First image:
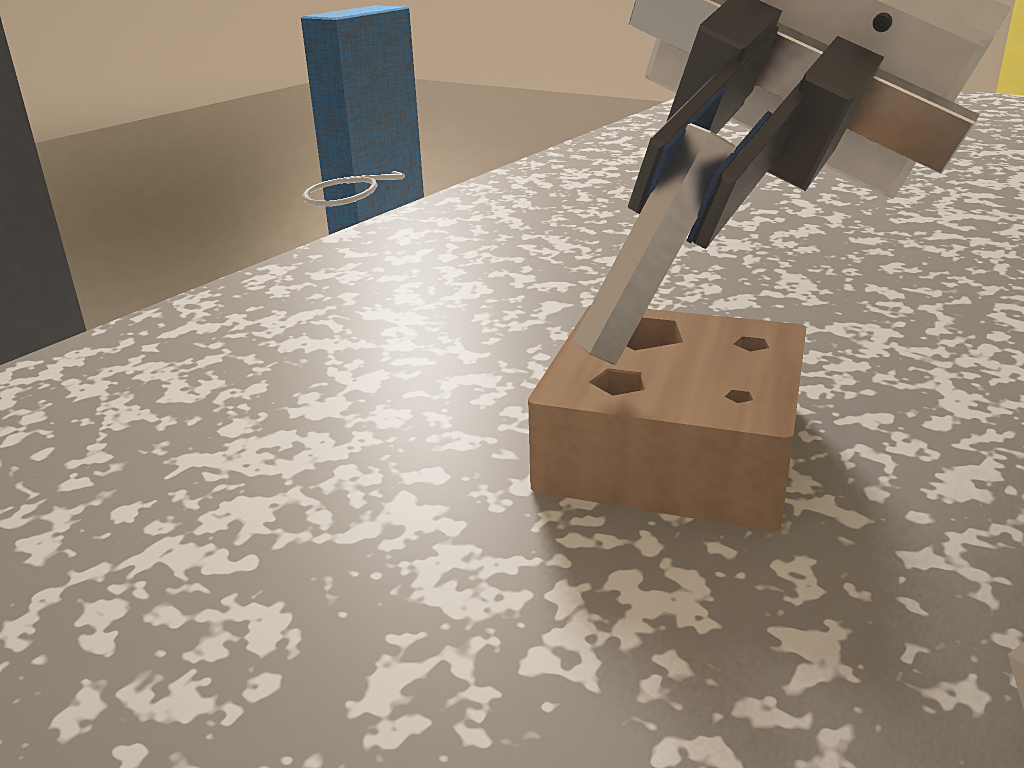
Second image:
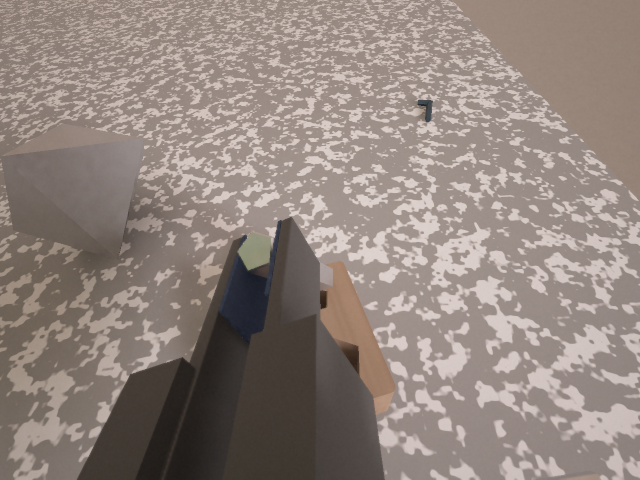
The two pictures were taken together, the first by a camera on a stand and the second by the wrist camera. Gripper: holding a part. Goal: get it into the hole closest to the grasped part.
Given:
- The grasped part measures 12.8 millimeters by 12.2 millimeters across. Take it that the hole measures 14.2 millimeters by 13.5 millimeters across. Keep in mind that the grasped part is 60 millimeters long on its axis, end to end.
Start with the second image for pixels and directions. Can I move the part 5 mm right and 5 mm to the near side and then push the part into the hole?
Not yet. That move goes the wrong way. Tilt the part's back end 19° right and 24° to the far side, pivoting on its tip. Roll it 5° counterclockwise, as seen from its back end. Shift the part 5 mm left and 5 mm to the near side. Then guide it straight in.
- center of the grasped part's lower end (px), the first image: [595, 352]
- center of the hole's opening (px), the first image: [619, 381]
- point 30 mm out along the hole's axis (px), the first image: [622, 273]
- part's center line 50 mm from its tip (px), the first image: [693, 173]
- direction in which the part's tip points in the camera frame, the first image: [-0.45, 0.86, 0.25]
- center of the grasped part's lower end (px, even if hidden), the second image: [321, 278]
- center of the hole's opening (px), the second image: [313, 298]
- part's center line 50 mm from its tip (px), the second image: [270, 257]
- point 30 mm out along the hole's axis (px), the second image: [308, 259]
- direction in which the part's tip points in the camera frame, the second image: [0.34, 0.24, 0.91]
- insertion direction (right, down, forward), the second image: [0.06, 0.66, 0.75]
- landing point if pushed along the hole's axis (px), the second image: [322, 289]
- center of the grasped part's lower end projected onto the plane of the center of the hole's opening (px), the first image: [594, 385]
